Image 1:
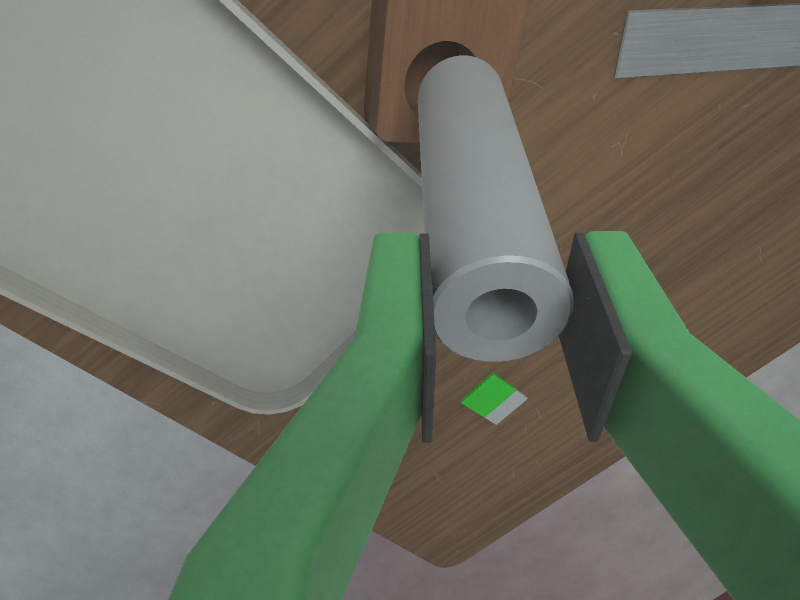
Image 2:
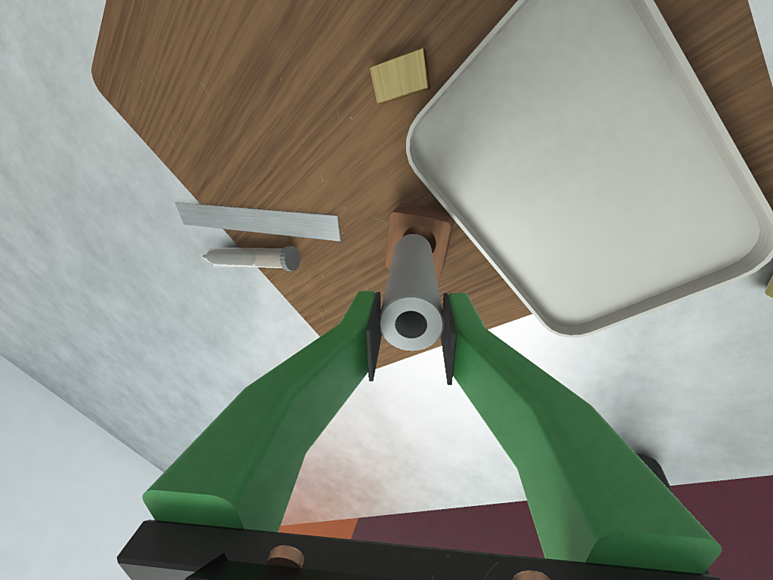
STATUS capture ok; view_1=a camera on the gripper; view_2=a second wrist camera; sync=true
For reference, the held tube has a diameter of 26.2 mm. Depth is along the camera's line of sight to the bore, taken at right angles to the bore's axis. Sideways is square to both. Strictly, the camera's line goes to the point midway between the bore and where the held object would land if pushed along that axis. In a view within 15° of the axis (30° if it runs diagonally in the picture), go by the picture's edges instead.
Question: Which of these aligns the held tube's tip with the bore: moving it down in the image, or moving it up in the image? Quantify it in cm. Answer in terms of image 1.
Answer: Up, 0.01 cm
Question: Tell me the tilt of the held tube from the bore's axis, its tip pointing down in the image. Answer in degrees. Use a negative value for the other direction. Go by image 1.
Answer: -7
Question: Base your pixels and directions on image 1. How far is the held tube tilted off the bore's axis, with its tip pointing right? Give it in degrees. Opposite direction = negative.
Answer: 13
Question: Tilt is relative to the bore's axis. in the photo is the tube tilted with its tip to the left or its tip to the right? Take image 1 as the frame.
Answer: right
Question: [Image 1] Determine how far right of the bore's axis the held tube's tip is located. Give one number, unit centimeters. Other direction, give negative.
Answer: 0.00
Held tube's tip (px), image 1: (460, 99)
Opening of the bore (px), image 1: (443, 84)
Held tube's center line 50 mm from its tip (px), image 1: (476, 182)
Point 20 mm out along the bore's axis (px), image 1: (462, 100)
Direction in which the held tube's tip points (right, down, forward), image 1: [0.00, -0.66, 0.75]
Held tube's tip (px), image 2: (412, 252)
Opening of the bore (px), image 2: (418, 243)
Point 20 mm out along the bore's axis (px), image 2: (412, 253)
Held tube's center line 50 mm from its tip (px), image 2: (412, 279)
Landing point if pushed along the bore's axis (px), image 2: (418, 242)
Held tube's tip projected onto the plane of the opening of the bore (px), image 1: (443, 84)
